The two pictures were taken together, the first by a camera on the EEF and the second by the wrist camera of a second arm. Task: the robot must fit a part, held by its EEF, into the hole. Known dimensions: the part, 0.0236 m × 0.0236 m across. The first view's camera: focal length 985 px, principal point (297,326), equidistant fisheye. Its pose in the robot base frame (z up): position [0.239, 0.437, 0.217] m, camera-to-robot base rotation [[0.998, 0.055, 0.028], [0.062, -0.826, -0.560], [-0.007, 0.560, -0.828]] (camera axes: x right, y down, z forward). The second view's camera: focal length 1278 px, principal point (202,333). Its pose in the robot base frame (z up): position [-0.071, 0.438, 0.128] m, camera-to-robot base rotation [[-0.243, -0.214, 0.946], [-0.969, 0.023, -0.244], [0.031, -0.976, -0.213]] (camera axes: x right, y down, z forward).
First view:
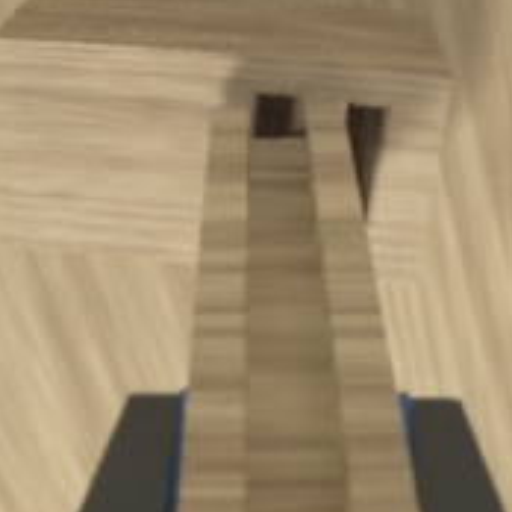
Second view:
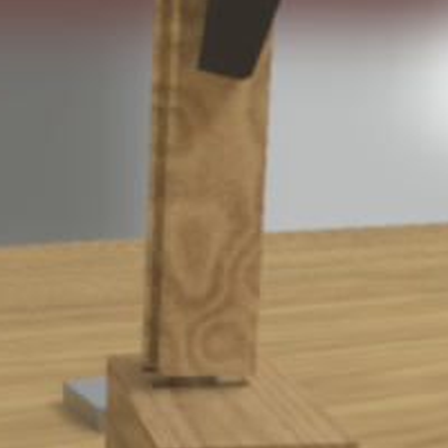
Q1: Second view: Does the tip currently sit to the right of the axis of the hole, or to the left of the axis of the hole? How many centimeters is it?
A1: 0.1 cm right
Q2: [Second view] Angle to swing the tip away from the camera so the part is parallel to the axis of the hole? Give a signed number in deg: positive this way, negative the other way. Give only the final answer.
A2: 3
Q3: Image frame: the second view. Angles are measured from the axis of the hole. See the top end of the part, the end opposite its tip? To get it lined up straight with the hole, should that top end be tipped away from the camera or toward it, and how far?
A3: Toward the camera, 3 degrees.
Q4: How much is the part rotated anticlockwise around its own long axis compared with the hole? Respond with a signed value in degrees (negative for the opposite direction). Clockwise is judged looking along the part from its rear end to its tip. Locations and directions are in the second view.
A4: 5
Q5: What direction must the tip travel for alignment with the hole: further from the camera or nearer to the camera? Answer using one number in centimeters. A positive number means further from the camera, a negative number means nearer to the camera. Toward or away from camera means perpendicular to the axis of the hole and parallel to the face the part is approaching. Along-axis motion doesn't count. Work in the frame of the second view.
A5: 0.7
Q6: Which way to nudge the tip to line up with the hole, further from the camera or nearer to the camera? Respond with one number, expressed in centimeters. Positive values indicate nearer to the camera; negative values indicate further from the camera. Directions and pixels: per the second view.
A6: -0.7
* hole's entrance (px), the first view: (313,160)
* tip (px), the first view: (276,164)
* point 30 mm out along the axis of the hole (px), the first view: (314,235)
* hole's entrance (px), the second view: (192,374)
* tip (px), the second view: (197,366)
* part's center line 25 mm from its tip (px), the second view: (201,270)
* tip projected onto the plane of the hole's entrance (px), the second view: (196,381)
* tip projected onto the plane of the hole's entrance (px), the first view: (277,155)
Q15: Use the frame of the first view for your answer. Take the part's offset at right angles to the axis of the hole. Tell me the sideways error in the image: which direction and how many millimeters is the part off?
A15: Left, 7 mm
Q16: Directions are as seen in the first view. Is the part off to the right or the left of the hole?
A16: It's off to the left.
